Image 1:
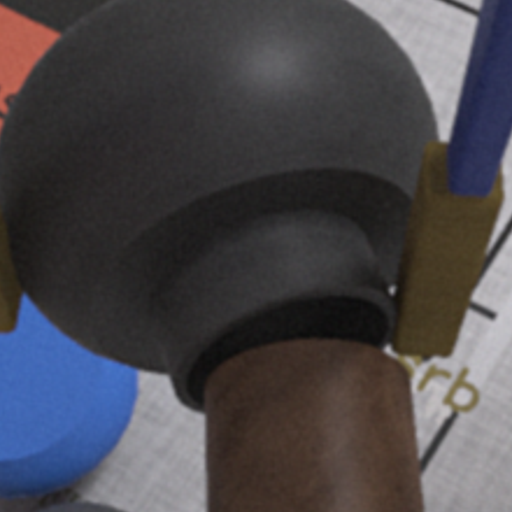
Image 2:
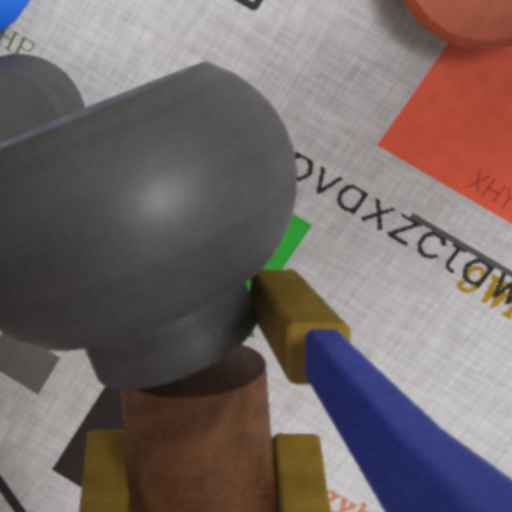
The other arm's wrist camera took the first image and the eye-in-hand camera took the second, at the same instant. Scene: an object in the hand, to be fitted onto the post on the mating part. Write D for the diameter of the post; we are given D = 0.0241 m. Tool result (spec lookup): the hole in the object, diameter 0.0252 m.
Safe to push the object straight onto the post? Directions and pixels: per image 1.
No. Tilt the object's tail end 16° right, pivoting on its leading end. Move the object 2.1 mm right and 0.6 mm away from the camera. Then push it straight on.

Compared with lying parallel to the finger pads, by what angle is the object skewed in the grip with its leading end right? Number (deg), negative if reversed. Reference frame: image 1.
21
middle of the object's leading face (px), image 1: [289, 357]
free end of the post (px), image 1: [308, 389]
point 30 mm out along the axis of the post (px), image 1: [296, 182]
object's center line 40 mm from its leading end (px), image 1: [191, 104]
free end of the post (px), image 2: [191, 365]
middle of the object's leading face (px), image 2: [176, 344]
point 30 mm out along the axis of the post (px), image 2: [175, 185]
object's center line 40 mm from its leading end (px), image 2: [83, 116]
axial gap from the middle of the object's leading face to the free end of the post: 4.0 mm
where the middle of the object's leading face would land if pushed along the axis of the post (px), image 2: [179, 367]
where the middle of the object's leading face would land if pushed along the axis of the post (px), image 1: [290, 388]

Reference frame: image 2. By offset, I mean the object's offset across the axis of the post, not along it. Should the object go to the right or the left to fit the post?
It should go to the right.
